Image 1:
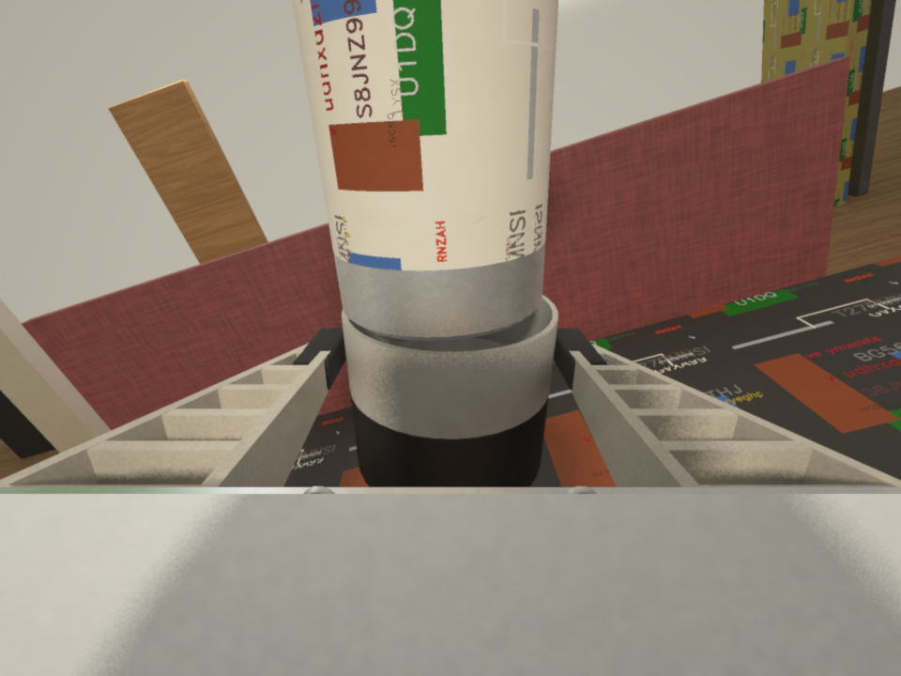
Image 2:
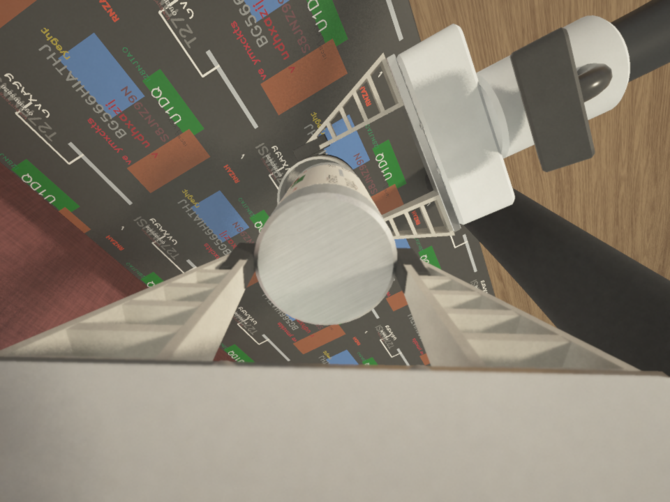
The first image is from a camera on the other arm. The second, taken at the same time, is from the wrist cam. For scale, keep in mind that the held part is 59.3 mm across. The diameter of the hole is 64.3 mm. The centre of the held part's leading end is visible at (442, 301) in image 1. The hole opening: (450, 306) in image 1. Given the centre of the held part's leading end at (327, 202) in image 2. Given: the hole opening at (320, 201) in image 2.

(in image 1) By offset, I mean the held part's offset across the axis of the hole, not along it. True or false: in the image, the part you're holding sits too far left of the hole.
True

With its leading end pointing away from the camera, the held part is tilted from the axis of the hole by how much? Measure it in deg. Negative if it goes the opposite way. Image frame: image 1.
1

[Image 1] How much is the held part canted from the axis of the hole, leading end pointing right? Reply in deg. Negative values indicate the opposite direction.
3

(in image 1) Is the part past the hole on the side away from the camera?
No
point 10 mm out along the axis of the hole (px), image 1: (450, 276)
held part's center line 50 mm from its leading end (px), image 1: (432, 115)
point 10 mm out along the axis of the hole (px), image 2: (319, 204)
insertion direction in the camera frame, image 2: [0.02, -0.33, 0.94]
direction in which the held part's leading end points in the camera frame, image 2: [-0.01, -0.36, 0.93]
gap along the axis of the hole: 3.8 mm
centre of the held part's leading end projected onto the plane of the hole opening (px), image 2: (328, 201)
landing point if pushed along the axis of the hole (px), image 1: (442, 312)
